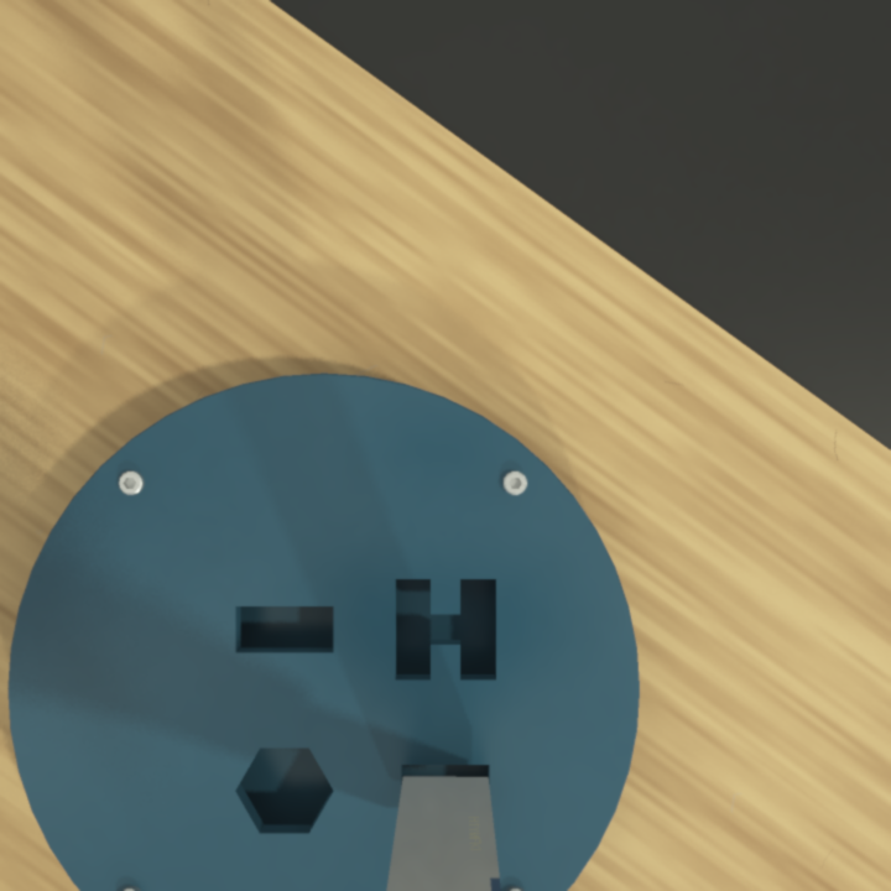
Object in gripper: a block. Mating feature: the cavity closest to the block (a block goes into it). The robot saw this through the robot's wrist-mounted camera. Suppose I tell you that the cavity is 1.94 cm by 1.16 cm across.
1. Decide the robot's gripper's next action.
It's lined up and straight, so guide it straight in.
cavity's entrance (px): [445, 790]
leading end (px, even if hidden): [445, 798]
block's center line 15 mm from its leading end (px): [445, 836]
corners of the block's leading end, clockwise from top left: [408, 779], [483, 779], [483, 818], [408, 818]
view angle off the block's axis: 26°
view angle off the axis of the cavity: 26°
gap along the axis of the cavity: 3.9 mm
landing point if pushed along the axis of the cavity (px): [445, 790]
